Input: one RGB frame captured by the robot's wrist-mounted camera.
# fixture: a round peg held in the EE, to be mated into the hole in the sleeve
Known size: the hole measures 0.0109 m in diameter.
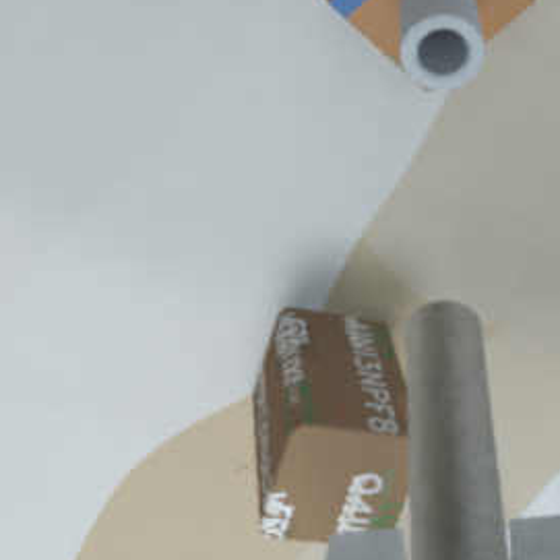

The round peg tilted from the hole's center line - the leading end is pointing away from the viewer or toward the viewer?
Toward

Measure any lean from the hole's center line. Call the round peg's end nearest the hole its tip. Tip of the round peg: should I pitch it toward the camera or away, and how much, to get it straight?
Away, 2.2°
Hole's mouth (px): (443, 53)
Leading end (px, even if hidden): (443, 324)
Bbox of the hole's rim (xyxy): [417, 30, 468, 76]
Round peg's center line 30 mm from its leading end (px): (458, 536)
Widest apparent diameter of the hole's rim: 52 px
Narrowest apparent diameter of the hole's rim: 46 px
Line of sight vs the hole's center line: 27.0°
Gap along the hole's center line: 78.7 mm
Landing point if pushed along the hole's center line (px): (422, 56)
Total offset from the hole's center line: 4.3 mm
